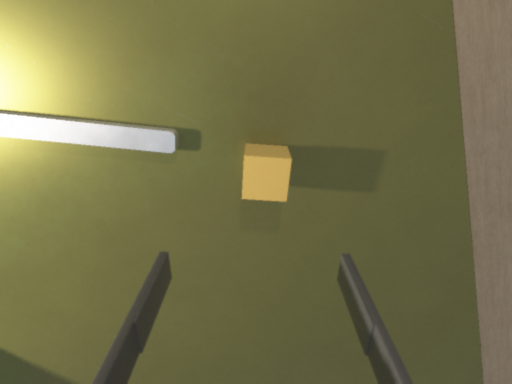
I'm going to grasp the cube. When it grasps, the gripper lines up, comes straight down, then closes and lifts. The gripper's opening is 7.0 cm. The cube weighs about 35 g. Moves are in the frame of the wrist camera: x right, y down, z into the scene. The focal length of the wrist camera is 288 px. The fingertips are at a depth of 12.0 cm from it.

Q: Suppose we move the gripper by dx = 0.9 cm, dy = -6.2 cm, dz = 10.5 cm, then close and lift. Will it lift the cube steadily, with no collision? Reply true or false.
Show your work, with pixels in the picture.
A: Open fingertips: (222, 151) and (311, 152)
Their height above the table: 1.2 cm
Way in: clear.
The fingers overlap it by 2.2 cm from their tips.
Width at the pads: 3.4 cm
Once gripped, the pads press on it head-on.
Weight: about 35 g
Center of mass: (265, 171), 1.5 cm horizontally from the middle of where it's gripped
The pads can hold that.
Answer: true

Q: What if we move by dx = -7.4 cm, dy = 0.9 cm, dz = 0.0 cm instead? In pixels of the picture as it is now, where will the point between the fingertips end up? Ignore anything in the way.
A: (76, 287)

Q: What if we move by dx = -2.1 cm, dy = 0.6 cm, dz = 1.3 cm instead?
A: (209, 270)
